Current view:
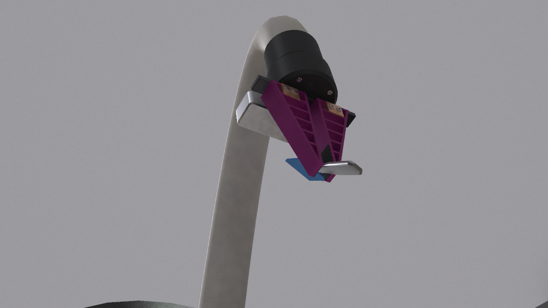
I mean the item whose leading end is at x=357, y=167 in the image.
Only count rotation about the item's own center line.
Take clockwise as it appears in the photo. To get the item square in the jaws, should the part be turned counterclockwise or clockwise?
Counterclockwise
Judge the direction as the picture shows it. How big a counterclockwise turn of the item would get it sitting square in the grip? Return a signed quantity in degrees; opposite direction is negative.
20
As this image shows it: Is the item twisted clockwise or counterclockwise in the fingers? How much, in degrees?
Clockwise, 20°
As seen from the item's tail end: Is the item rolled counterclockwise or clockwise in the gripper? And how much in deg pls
Counterclockwise, 20°
